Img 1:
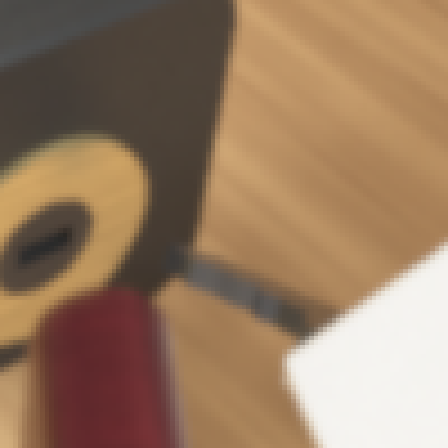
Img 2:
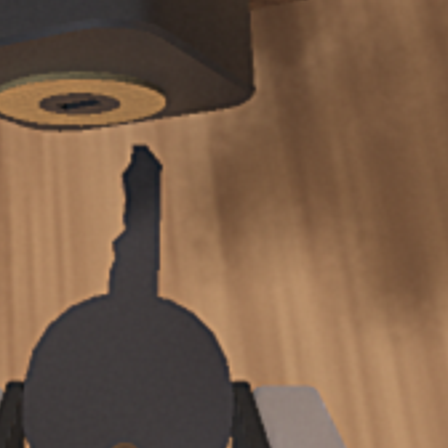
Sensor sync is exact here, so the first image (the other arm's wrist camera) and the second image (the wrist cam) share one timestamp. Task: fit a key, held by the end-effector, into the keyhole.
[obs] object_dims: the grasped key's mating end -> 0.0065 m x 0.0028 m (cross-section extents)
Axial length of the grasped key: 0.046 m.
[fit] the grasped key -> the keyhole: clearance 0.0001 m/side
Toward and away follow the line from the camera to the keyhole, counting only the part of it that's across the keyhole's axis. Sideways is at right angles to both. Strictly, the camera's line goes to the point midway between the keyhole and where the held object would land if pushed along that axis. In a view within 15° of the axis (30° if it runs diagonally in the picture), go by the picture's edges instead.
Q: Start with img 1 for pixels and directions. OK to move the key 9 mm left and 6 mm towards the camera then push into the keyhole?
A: Not yet. Tilt the key's back end 15° left and 12° away from the camera, pivoting on its tip. Roll it 29° counterclockwise, as seen from its back end. Then make that move, and push it straight in.
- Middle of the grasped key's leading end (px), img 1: (172, 258)
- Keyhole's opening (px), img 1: (44, 247)
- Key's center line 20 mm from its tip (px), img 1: (317, 323)
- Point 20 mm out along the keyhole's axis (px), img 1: (162, 372)
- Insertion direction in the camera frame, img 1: [-0.55, -0.65, 0.52]
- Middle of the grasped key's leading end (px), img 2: (139, 149)
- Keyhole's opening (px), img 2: (79, 104)
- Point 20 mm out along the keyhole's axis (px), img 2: (79, 239)
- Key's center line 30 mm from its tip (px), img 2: (129, 364)
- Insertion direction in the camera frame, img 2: [-0.02, -0.93, 0.36]
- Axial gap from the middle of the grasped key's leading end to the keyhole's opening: 8 mm
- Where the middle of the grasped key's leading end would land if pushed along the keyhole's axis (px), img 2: (138, 94)
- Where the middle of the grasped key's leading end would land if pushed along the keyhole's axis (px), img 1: (123, 210)

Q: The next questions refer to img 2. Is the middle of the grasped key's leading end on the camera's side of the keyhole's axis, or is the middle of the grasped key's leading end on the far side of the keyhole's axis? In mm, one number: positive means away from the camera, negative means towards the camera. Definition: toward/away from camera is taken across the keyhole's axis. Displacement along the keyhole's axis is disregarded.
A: -5
